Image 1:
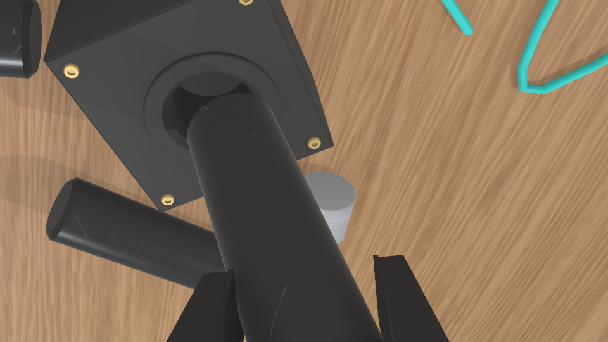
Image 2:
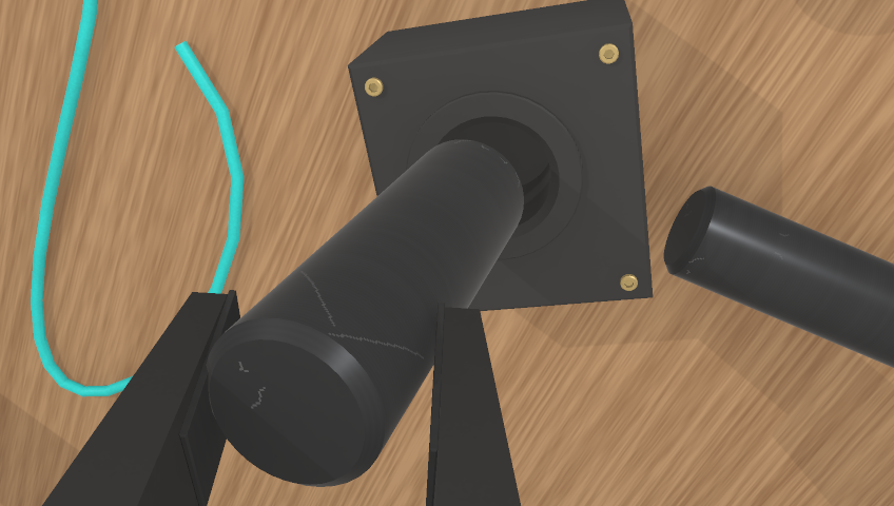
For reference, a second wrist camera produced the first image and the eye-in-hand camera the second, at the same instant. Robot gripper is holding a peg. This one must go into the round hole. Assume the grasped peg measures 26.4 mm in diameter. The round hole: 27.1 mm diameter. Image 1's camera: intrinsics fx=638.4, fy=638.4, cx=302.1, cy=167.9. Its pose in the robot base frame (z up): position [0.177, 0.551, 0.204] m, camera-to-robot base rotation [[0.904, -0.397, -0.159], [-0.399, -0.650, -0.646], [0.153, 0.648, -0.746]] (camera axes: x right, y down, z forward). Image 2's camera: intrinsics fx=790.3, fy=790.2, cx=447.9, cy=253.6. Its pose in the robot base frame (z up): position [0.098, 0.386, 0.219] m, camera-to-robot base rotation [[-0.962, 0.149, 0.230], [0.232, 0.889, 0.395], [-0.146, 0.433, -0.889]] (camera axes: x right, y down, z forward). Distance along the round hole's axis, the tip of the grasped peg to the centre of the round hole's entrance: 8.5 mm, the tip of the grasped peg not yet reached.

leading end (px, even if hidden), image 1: [230, 127]
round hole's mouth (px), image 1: [214, 115]
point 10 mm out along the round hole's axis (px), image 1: [215, 135]
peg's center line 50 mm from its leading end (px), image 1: [278, 249]
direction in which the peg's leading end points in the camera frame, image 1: [-0.31, -0.62, 0.72]
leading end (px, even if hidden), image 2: [468, 193]
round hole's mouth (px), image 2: [492, 180]
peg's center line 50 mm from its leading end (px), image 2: [388, 290]
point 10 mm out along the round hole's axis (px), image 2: [488, 196]
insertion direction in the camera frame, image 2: [0.15, -0.43, 0.89]
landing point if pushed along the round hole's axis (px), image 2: [473, 180]
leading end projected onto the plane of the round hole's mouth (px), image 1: [228, 111]

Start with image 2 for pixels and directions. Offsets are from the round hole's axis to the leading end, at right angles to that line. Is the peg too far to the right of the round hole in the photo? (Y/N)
N

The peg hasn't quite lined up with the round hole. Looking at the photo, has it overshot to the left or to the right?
It has overshot to the left.

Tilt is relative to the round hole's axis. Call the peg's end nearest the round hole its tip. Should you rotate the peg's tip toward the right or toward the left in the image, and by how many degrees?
Toward the left, 9°

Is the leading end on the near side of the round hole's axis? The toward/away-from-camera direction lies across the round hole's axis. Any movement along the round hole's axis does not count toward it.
no

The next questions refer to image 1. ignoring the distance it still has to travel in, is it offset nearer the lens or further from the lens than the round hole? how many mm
nearer the lens, 1.0 mm

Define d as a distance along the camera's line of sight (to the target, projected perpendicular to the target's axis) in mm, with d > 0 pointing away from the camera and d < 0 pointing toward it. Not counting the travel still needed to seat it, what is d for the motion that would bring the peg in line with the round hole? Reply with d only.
1.0

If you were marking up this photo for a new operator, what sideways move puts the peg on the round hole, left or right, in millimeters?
Left, 4.5 mm

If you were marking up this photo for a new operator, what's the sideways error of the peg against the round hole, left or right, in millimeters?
Right, 4.5 mm
